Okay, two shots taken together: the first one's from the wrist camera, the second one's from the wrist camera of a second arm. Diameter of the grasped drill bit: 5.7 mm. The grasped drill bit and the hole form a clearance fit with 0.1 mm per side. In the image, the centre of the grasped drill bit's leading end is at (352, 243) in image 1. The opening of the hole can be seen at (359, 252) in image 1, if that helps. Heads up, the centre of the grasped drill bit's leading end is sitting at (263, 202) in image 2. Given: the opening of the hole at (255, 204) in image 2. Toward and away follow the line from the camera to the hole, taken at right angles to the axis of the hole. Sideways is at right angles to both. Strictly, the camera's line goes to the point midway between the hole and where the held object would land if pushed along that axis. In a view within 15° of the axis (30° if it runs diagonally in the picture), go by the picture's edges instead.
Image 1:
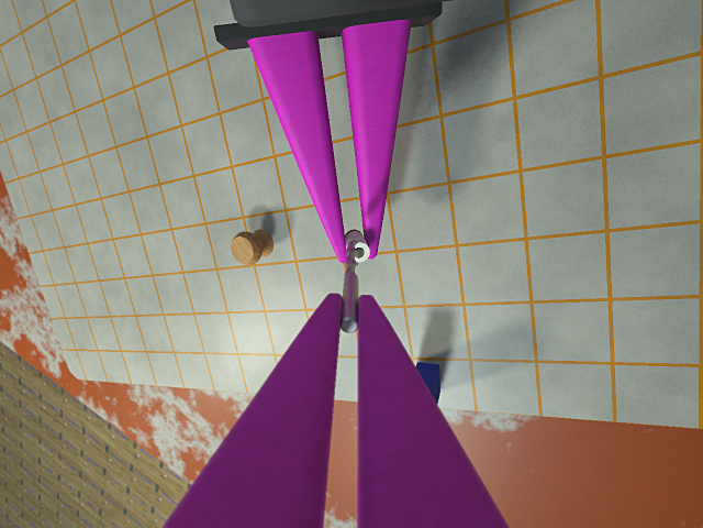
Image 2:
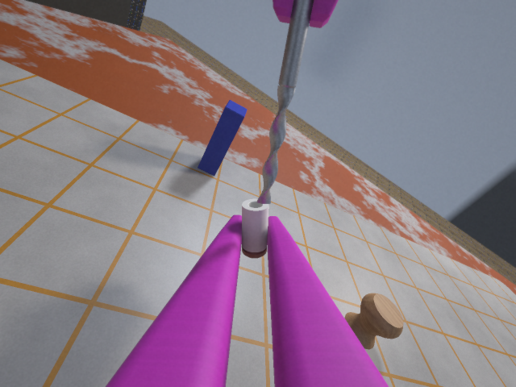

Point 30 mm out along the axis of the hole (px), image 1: (369, 276)
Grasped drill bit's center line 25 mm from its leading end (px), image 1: (351, 262)
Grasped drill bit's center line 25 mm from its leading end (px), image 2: (276, 138)
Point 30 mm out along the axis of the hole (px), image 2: (257, 131)
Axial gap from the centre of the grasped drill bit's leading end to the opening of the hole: 4.7 mm
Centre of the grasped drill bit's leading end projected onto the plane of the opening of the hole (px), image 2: (263, 213)
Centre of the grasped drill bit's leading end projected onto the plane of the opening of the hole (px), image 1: (351, 240)

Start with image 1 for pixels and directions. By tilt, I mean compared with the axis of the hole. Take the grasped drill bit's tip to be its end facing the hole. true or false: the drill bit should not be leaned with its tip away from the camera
true

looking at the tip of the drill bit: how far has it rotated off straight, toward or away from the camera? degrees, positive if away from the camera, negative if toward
+3°

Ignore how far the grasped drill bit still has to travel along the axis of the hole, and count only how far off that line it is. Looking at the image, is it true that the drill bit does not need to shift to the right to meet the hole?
No

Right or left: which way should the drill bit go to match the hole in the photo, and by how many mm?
Right, 1.4 mm

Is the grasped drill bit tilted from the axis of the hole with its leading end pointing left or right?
Right

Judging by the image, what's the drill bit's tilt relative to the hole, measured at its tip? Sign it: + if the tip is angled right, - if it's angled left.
8°

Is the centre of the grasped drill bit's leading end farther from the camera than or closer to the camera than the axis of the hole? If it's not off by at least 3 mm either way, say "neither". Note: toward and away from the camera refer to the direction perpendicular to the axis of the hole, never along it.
Closer

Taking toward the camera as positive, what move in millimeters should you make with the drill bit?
-8.1 mm

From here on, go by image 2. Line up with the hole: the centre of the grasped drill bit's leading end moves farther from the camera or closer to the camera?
Farther

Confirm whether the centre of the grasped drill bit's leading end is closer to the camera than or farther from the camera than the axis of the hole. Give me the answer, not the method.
Closer
